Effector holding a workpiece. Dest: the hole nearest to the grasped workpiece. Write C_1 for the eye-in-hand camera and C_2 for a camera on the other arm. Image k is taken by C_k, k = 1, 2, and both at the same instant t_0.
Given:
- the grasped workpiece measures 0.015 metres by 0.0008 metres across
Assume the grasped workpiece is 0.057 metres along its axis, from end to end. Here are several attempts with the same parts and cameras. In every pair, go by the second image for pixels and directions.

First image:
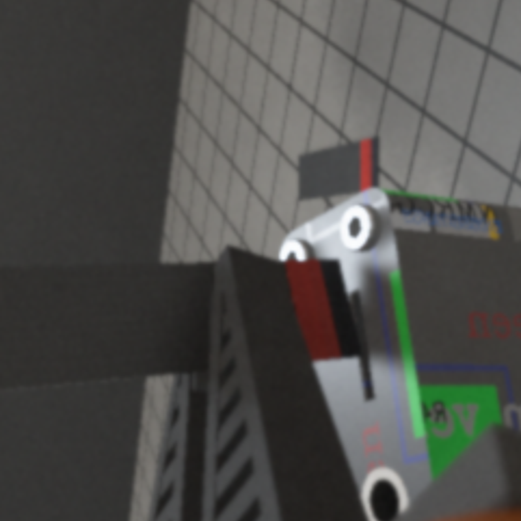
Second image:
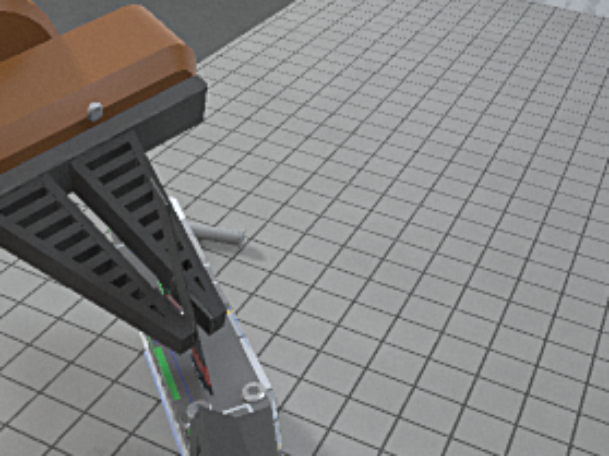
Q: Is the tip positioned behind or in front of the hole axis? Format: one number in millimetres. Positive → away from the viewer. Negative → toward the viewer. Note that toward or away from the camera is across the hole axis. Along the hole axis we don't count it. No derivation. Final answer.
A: -5.6

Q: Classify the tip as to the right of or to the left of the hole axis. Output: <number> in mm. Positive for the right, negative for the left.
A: 0.6

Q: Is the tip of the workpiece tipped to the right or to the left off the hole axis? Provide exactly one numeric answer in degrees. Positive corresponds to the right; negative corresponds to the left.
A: 0

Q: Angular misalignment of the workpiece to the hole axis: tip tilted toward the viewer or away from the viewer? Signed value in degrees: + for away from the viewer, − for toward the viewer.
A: -5
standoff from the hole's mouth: 1.3 mm

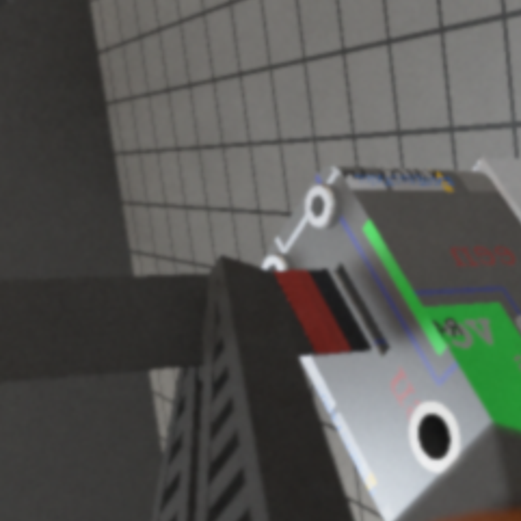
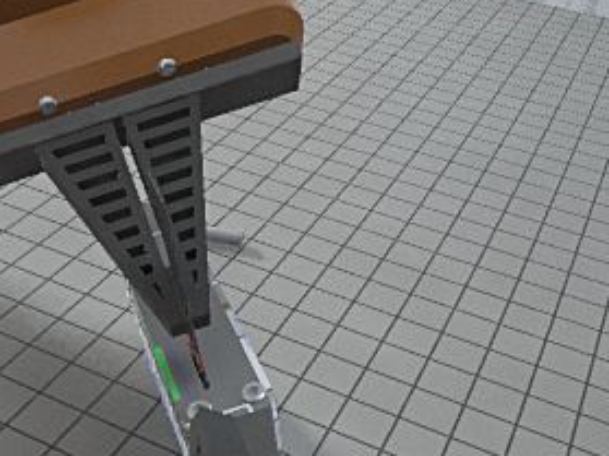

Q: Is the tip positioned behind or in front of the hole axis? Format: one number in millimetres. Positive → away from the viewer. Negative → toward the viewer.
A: 0.0

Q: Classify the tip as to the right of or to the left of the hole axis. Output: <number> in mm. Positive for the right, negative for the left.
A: 0.0

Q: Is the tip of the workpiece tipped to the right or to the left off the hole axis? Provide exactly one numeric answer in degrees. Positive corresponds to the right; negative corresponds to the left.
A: 0

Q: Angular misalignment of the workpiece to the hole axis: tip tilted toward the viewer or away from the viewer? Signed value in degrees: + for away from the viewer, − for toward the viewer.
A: 0
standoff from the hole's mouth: 2.4 mm
